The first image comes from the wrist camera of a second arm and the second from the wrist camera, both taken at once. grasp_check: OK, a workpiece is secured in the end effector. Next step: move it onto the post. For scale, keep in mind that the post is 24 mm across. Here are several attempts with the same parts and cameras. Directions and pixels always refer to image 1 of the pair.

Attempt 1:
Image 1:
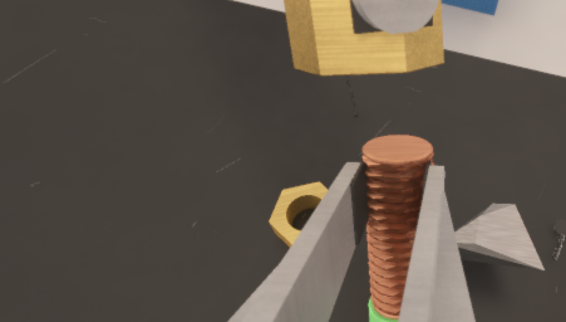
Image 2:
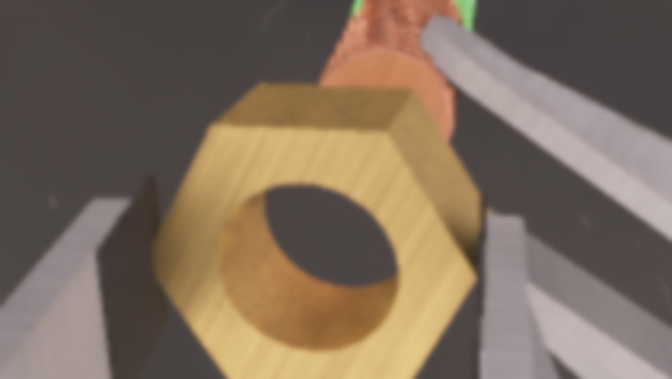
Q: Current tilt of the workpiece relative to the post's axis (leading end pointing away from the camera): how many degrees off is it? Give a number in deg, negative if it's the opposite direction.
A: -6

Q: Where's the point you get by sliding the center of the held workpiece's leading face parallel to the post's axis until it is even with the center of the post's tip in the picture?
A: (374, 146)

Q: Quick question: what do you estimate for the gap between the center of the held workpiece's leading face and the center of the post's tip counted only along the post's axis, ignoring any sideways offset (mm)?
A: 26 mm

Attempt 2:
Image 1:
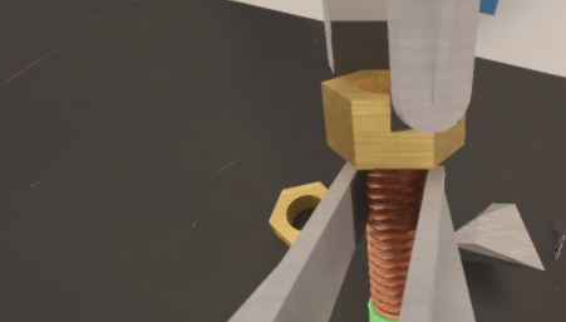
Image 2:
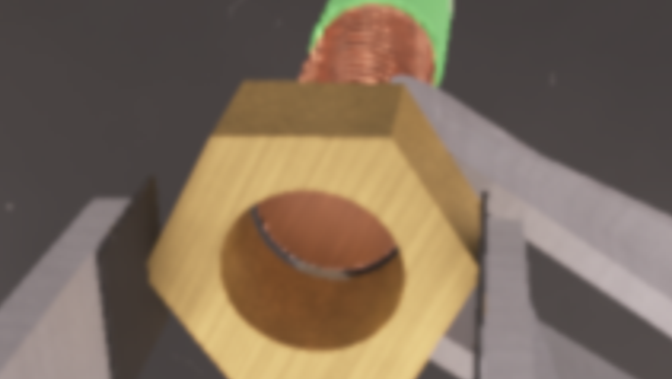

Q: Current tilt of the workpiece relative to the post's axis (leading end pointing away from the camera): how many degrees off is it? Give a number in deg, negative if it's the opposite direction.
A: 0

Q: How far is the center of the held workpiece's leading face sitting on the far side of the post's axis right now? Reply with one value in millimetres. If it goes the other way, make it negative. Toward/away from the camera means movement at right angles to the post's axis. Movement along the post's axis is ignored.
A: 0

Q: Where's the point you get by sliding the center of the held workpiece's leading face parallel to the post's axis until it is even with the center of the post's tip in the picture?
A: (397, 146)

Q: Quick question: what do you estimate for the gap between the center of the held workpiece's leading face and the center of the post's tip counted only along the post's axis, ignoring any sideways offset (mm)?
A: 0 mm
